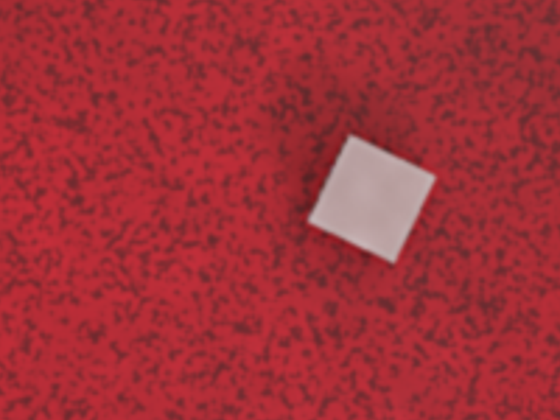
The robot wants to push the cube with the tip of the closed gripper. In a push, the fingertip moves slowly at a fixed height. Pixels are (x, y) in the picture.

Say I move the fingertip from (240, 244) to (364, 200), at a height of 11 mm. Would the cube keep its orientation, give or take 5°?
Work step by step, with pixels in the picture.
In the picture, it goes mostly right.
The center of mass is at (368, 198).
The push's line passes through the center of mass.
Pushing right, through the center of mass, slides it with almost no turn.
Answer: Yes
